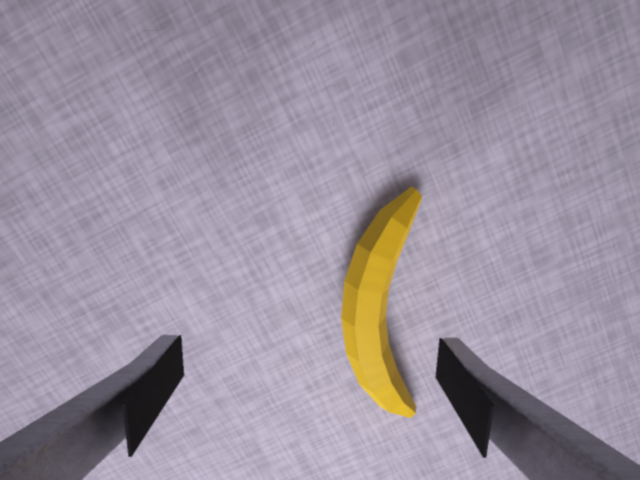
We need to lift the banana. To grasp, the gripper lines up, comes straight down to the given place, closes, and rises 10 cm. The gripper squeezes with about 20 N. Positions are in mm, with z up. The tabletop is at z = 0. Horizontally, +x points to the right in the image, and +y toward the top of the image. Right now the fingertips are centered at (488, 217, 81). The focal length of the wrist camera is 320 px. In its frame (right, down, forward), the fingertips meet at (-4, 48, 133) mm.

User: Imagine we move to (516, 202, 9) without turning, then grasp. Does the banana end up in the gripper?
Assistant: Yes.

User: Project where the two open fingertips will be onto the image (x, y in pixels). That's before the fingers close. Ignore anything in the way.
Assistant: (274, 314) and (436, 316)

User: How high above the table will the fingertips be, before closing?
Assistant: 9 mm

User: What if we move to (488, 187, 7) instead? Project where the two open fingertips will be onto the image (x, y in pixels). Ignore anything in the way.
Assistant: (232, 334) and (391, 335)

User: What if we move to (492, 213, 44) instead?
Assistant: (220, 323) and (418, 325)
